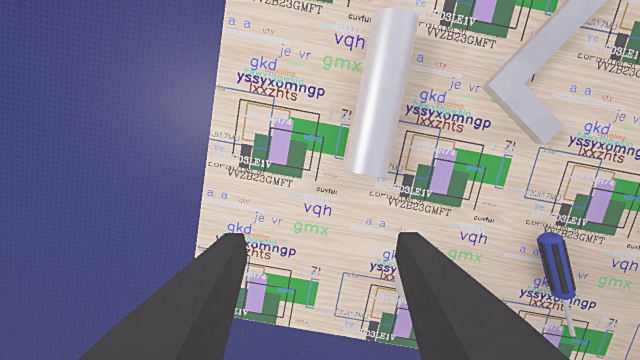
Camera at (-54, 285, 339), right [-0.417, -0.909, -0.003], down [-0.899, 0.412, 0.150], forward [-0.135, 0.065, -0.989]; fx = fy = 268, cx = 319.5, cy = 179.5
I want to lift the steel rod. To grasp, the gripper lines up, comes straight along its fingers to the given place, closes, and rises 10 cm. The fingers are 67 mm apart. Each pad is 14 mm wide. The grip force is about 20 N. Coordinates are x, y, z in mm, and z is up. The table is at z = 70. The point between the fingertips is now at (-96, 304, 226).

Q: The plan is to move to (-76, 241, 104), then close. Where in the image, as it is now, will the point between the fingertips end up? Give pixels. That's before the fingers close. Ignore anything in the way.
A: (377, 141)

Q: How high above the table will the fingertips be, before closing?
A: 34 mm

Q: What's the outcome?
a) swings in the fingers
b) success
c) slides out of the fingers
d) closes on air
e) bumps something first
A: c
